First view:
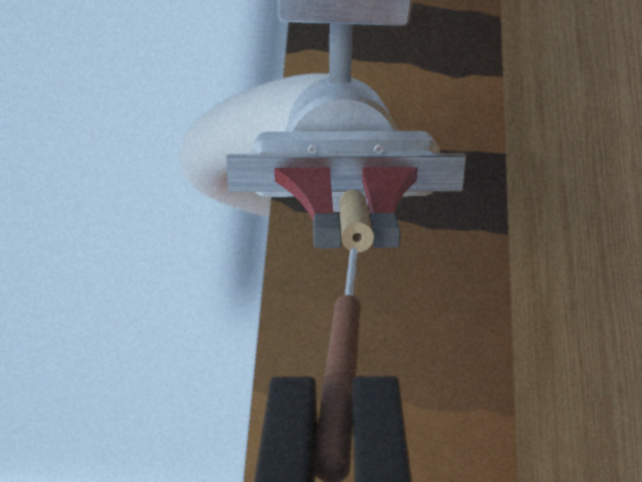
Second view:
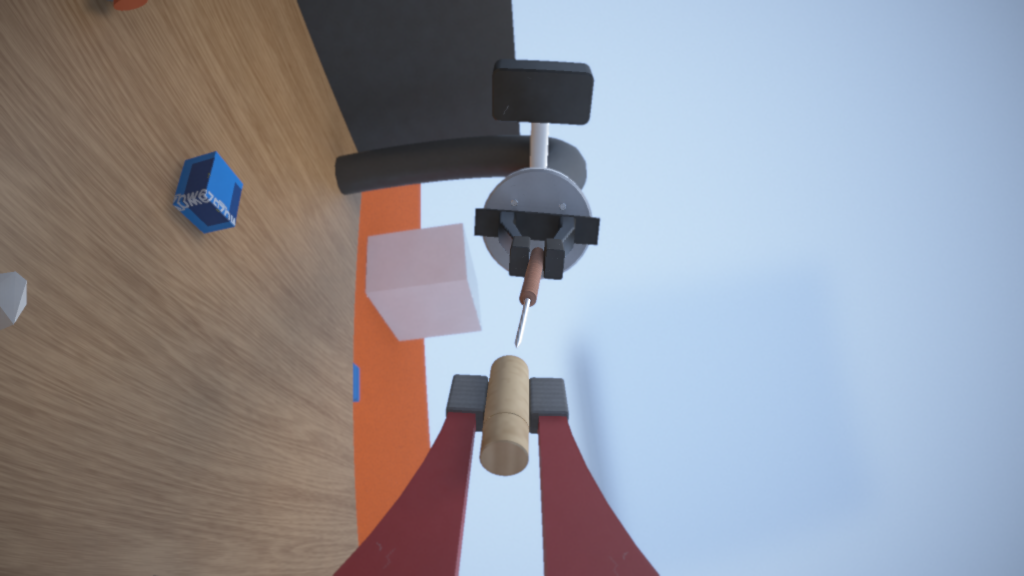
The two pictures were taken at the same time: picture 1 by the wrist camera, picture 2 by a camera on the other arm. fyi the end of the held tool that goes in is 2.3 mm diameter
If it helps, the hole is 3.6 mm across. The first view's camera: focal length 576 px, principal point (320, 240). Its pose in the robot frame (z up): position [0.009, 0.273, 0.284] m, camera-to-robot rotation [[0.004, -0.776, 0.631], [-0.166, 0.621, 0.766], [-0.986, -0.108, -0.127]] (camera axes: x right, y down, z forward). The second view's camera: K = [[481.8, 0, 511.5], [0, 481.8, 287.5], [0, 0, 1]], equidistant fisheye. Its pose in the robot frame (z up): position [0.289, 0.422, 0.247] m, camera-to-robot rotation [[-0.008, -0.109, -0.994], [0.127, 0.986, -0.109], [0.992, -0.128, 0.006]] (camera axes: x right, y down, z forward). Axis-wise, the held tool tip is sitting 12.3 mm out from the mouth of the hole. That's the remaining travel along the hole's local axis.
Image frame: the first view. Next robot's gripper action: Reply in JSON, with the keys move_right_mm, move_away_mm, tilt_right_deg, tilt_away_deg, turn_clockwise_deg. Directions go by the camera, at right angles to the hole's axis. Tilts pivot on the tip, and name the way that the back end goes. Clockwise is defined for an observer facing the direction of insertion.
{"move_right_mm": 1.7, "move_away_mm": 1.7, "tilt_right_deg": 5, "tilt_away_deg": 1, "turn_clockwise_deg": 0}
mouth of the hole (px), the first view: (357, 237)
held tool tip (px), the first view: (354, 247)
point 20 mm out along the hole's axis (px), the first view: (360, 260)
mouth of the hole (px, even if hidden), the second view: (509, 371)
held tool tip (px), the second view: (516, 348)
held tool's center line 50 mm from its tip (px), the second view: (529, 290)
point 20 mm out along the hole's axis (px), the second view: (511, 340)
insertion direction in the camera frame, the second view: [-0.03, 0.37, -0.93]
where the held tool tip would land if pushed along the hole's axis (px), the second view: (515, 367)
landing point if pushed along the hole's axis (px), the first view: (352, 234)

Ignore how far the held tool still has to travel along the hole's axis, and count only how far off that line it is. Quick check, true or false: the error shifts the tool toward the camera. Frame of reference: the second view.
True

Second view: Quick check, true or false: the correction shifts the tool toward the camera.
False

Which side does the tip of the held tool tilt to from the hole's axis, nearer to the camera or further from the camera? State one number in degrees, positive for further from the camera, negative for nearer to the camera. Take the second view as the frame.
0
